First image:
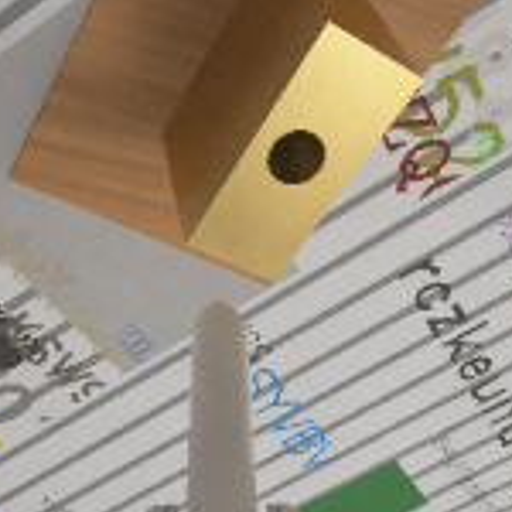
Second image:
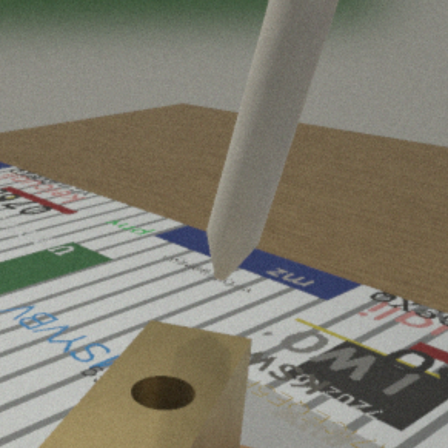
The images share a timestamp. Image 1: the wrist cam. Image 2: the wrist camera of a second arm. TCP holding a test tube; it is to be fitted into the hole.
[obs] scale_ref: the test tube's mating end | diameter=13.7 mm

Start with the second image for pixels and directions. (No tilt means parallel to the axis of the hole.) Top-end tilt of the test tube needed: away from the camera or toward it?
The top end needs tilting 7° away from the camera.

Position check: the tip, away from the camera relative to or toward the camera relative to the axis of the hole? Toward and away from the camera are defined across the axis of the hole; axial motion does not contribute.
Away

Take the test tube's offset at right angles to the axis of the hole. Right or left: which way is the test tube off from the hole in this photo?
It's off to the right.

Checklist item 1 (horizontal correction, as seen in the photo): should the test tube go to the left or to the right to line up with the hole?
Left

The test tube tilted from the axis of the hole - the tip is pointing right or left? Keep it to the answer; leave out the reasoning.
Left
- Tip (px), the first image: x=219, y=305
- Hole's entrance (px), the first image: x=296, y=158
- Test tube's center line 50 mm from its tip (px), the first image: x=220, y=415
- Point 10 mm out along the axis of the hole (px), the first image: x=305, y=178
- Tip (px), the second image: x=220, y=276
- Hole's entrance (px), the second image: x=163, y=392
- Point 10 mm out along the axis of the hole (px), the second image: x=164, y=355
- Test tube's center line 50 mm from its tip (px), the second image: x=277, y=86
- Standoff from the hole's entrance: 0.0140 m
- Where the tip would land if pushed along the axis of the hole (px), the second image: x=216, y=323
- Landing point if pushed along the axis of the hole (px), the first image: x=211, y=274

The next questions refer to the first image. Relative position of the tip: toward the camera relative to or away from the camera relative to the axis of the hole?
Away
